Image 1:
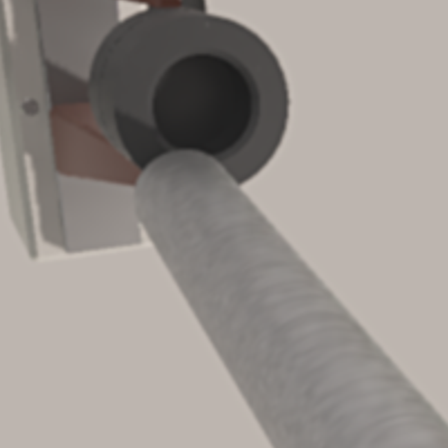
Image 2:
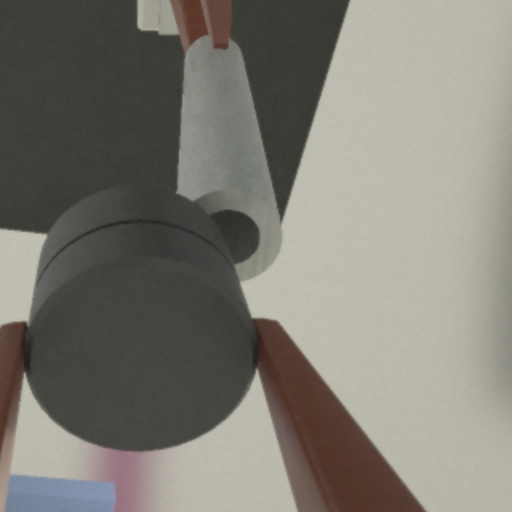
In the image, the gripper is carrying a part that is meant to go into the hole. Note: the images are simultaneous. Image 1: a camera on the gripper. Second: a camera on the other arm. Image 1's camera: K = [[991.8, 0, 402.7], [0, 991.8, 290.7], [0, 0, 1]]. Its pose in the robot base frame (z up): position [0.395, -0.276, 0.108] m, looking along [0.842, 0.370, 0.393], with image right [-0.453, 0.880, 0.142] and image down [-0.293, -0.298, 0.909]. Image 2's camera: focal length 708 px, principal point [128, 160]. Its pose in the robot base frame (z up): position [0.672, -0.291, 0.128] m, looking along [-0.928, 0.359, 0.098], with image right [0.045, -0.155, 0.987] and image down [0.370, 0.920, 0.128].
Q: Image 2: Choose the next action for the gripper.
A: Tilt the part's rear end 7° to the left, pivoting on its tip. Move the part 16.4 mm to the left and 2.2 mm further from the camera. Then slide it straight in.
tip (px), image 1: [183, 197]
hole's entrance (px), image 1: [205, 107]
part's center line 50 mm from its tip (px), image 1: [272, 320]
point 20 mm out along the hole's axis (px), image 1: [240, 125]
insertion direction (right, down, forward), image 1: [-0.45, -0.30, 0.84]
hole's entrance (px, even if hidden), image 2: [134, 273]
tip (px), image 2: [228, 237]
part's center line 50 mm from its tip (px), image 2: [219, 131]
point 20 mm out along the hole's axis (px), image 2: [130, 219]
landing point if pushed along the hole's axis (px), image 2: [229, 242]
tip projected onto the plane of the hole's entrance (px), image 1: [181, 195]
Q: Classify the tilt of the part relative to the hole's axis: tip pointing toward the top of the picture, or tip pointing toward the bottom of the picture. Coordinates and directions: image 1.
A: up
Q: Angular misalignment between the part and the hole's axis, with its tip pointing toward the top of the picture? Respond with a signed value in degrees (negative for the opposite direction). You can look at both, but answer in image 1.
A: +7
